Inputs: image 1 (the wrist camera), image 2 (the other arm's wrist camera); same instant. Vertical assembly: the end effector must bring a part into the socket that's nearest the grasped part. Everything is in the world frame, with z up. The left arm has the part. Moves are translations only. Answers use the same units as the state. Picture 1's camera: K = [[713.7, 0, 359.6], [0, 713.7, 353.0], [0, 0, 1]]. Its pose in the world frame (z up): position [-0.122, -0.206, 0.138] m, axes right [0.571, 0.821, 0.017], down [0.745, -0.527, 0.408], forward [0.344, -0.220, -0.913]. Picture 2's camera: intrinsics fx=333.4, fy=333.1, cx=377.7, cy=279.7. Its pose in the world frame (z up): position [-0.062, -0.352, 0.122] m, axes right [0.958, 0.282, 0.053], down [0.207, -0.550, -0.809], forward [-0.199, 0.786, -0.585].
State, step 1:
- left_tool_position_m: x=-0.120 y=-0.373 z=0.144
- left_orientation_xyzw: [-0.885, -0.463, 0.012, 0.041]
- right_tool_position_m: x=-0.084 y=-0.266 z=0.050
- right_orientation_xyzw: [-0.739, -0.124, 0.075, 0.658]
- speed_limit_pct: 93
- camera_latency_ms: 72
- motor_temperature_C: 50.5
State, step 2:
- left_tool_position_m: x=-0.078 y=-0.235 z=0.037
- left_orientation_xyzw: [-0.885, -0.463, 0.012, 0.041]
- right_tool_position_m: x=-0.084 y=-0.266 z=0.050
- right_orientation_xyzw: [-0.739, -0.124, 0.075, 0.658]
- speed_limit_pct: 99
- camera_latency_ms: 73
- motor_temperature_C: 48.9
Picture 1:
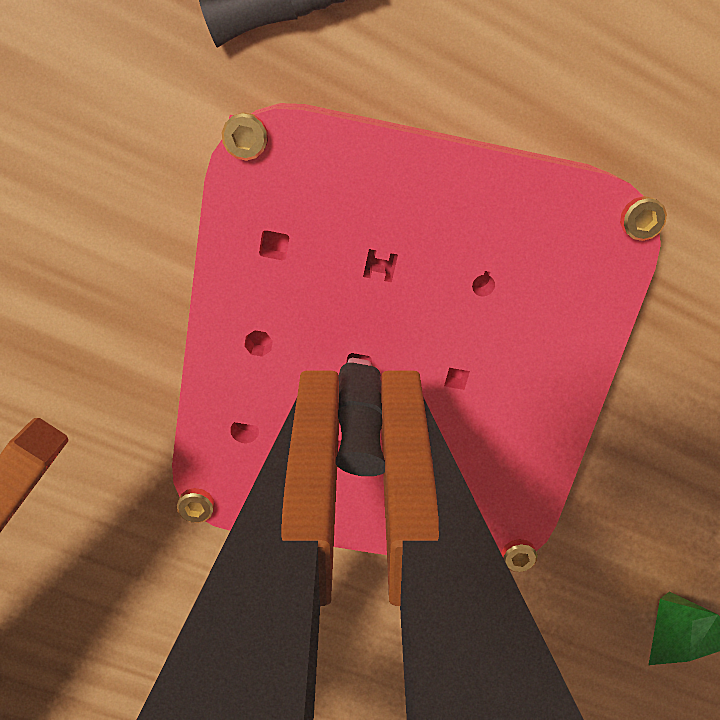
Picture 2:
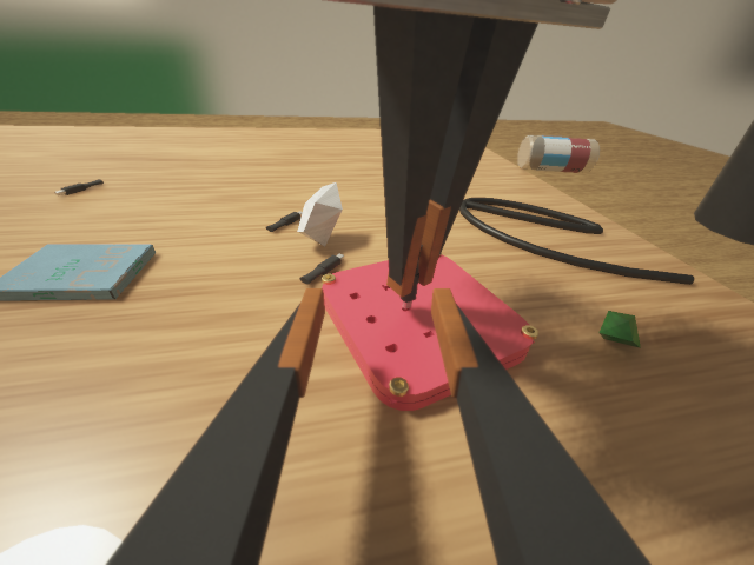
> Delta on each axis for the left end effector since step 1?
x=0.042 y=0.138 z=-0.107
